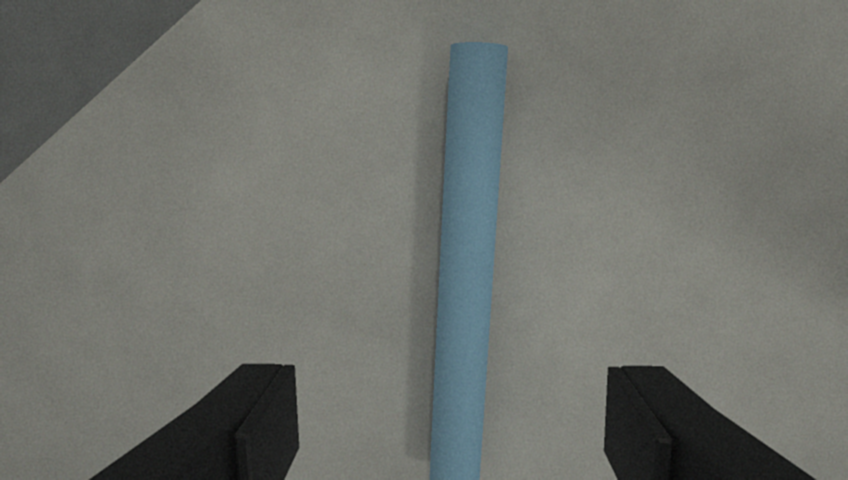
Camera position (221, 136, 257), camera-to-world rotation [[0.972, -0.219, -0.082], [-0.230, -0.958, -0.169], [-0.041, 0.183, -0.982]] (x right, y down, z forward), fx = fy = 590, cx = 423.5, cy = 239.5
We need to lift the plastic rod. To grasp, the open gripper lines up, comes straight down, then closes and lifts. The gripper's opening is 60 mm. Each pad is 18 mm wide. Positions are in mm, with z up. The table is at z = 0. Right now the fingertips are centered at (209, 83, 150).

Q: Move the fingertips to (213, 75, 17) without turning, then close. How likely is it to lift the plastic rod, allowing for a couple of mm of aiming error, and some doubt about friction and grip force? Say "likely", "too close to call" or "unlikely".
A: too close to call
